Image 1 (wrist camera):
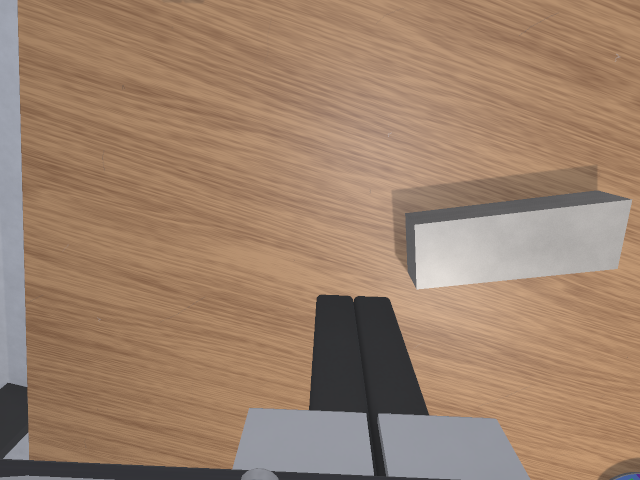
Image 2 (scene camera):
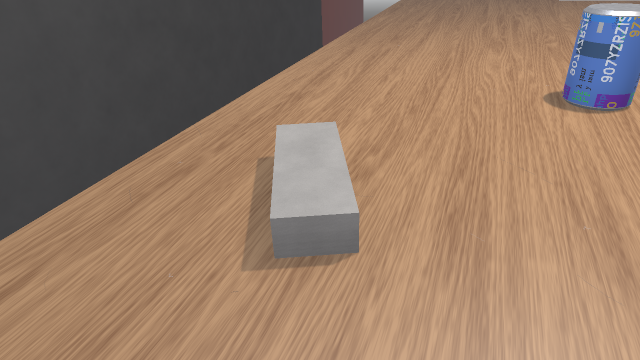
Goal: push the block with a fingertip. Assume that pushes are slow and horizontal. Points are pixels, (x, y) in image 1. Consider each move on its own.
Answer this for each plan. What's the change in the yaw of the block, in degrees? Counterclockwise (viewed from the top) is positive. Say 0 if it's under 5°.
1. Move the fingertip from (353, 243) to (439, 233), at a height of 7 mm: 0
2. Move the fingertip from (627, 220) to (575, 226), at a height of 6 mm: 0
